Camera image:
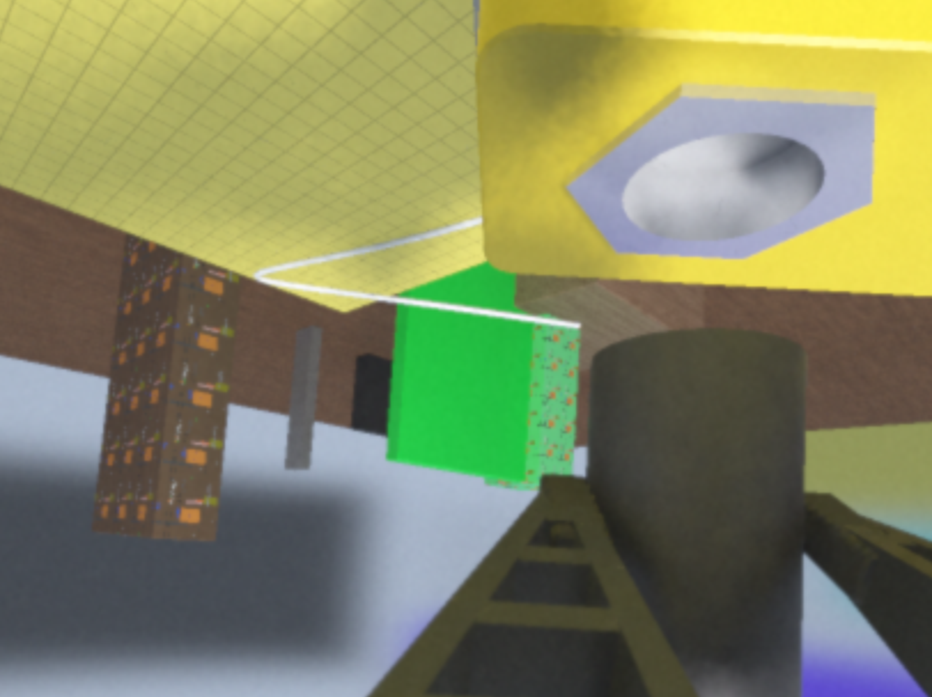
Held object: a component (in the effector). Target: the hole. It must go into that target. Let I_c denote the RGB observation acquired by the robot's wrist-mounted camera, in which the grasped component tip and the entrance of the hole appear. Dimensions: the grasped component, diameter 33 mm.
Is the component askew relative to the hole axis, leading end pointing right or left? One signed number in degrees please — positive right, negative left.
0
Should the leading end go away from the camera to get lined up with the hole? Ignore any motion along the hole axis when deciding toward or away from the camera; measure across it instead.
Yes
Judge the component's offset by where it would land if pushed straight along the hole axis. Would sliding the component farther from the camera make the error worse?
No
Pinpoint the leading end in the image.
(693, 363)
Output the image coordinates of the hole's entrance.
(718, 195)
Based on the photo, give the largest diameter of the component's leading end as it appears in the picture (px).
215 px
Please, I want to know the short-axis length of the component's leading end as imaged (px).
61 px
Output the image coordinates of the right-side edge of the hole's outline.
(823, 183)
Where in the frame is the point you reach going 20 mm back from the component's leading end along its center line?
(689, 485)
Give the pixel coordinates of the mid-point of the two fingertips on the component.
(684, 503)
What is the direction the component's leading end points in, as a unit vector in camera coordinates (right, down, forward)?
[0.06, -0.99, 0.09]
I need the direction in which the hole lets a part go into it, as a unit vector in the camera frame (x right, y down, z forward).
[0.06, -0.99, 0.08]
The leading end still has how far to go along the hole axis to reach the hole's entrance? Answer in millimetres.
33.6 mm
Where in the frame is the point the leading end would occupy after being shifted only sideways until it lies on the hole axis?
(712, 378)
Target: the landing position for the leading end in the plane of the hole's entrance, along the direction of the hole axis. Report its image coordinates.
(699, 168)
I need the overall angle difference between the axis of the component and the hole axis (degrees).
0°
